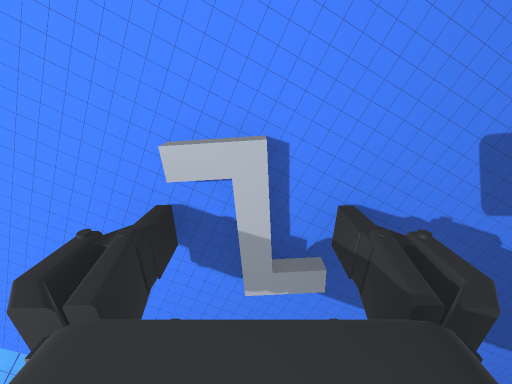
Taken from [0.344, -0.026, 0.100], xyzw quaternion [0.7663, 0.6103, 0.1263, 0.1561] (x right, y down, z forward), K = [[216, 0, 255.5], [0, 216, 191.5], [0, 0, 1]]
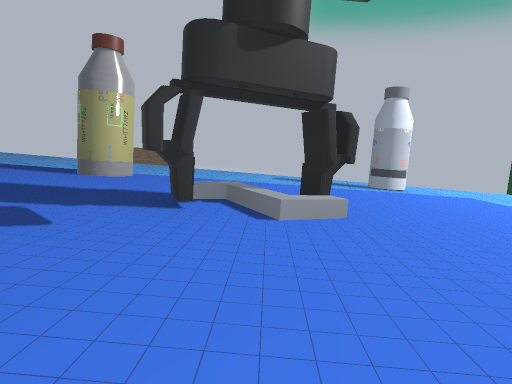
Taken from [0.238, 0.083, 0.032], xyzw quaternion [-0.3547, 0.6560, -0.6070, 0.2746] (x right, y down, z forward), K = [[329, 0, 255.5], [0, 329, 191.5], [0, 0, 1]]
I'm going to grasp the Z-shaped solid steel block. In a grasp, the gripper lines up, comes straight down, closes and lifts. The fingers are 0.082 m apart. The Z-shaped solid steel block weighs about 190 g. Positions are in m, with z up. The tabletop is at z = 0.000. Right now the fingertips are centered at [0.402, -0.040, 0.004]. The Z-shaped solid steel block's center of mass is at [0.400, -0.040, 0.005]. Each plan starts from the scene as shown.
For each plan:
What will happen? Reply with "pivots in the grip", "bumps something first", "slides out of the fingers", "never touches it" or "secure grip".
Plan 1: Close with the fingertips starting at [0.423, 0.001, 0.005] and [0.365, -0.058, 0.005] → bumps something first
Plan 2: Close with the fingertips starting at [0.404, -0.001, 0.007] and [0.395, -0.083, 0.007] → secure grip
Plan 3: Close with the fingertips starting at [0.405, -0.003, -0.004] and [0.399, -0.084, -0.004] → bumps something first
